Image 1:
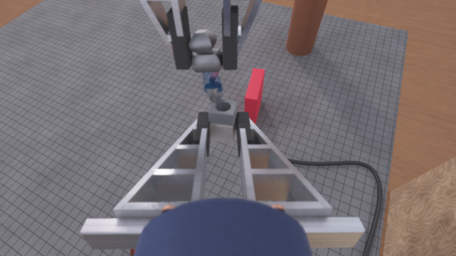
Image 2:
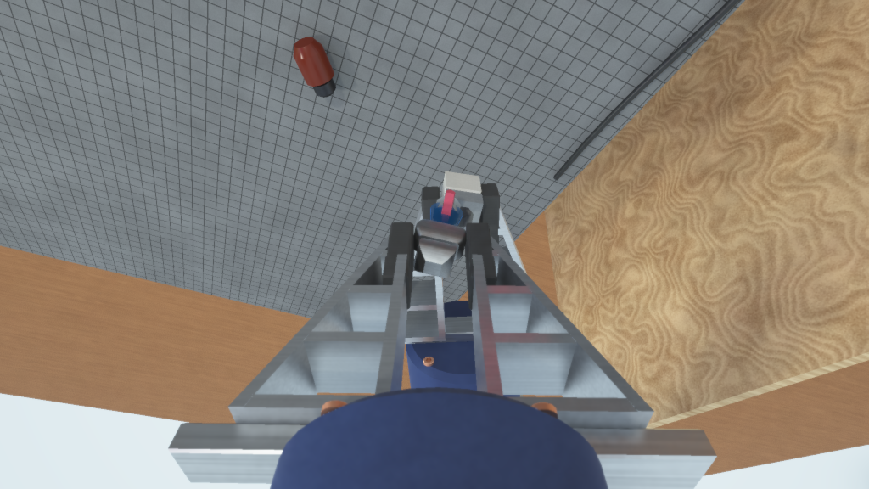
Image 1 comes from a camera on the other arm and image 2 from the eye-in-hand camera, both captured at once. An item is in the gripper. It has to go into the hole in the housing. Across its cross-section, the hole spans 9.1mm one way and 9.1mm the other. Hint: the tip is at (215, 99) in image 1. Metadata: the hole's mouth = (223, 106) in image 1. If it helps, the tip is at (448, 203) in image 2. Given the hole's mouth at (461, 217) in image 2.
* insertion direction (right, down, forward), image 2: [0.02, -0.59, 0.81]
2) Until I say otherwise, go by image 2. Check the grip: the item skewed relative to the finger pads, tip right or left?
right
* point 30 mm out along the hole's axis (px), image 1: (221, 57)
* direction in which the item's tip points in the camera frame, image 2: [0.16, -0.57, 0.81]
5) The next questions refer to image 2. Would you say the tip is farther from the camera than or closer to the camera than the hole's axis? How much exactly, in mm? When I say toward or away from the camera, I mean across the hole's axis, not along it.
6.7 mm closer
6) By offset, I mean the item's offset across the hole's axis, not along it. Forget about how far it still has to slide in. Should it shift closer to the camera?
No
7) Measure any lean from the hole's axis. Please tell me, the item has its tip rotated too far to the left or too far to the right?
Too far to the right.
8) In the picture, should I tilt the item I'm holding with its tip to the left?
Yes
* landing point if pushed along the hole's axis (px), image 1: (215, 99)
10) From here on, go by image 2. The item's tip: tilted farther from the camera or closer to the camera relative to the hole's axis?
farther
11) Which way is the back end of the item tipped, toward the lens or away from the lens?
Toward the lens
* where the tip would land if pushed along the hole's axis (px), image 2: (448, 202)
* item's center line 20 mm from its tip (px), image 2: (441, 232)
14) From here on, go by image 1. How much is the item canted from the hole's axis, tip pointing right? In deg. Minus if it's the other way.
8
